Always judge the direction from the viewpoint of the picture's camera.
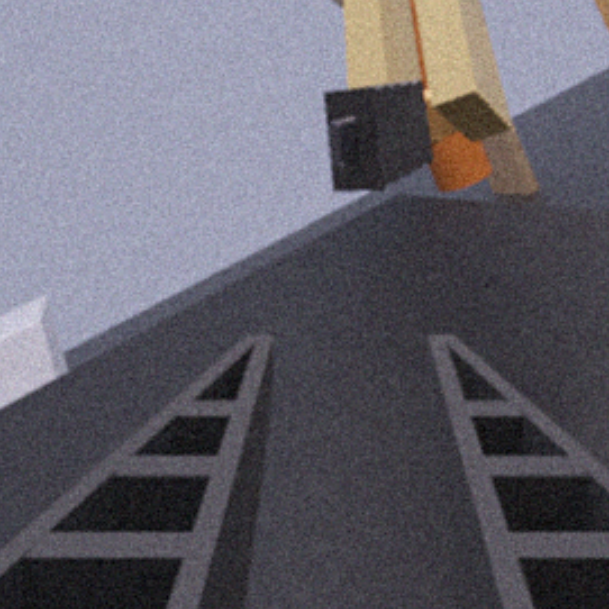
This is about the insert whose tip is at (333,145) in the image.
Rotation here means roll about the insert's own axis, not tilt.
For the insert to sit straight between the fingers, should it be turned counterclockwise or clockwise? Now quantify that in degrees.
13.5° counterclockwise
